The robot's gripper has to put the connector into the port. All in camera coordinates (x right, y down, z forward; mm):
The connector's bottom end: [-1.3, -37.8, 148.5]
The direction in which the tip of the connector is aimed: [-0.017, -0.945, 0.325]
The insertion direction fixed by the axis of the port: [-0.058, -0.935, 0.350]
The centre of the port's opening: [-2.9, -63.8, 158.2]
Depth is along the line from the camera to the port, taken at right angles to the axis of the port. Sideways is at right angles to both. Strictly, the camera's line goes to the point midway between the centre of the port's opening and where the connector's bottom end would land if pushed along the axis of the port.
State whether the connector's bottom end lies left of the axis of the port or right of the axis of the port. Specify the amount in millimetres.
0.0 mm
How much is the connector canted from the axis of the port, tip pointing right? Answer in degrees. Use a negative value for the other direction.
2.3
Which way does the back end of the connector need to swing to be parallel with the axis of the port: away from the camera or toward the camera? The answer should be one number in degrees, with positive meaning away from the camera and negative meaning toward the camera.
-1.4
